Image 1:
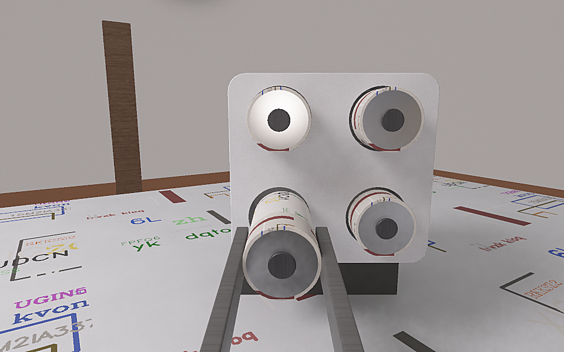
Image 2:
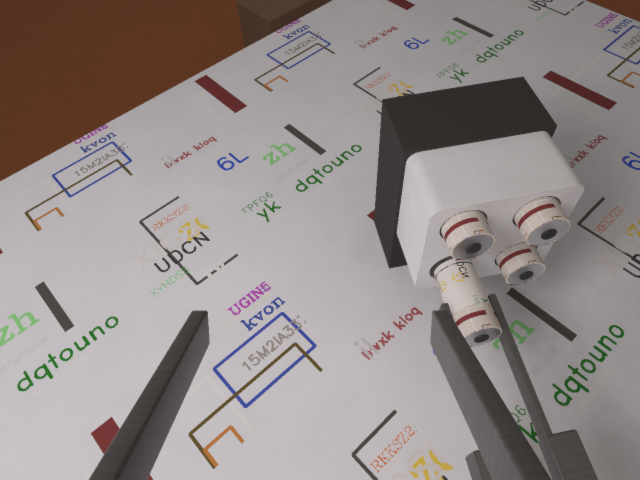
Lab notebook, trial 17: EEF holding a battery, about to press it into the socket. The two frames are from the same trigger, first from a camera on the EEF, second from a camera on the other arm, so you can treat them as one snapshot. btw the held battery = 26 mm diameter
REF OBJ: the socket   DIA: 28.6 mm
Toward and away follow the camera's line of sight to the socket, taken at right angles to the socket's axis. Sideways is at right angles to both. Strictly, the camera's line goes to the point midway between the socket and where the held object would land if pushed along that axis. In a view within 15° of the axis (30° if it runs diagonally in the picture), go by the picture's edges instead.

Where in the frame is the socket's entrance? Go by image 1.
x=279, y=217
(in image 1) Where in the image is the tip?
x=282, y=218
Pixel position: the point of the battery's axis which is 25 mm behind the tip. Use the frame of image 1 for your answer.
x=282, y=237
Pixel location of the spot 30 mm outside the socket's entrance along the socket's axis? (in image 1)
x=278, y=240
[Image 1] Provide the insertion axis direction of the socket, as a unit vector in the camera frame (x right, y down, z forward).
[0.00, -0.18, 0.98]
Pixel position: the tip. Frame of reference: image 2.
x=452, y=268
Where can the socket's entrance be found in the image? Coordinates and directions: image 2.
x=450, y=267
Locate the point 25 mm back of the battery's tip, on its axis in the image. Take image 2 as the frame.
x=466, y=301
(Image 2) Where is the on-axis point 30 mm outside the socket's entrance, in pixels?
x=466, y=306
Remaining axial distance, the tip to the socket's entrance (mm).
1.2 mm
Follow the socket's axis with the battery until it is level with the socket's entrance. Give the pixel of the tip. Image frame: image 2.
x=452, y=266
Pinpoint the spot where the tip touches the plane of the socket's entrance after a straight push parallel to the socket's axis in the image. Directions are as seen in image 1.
x=282, y=217
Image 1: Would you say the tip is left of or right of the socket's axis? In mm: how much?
1.2 mm right
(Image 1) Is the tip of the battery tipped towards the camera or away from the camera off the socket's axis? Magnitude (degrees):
0°
